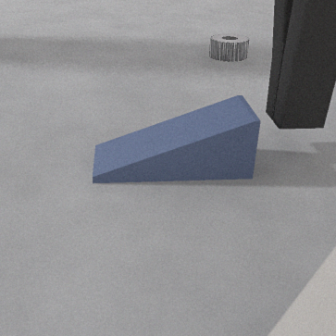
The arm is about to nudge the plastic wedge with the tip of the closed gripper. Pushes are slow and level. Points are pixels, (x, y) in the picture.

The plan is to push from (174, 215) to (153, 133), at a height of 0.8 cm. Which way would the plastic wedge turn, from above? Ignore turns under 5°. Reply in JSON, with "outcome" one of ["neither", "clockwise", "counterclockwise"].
{"outcome": "clockwise"}

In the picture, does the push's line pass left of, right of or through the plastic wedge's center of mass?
Left of it

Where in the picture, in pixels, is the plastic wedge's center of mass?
(190, 145)

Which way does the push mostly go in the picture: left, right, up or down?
up
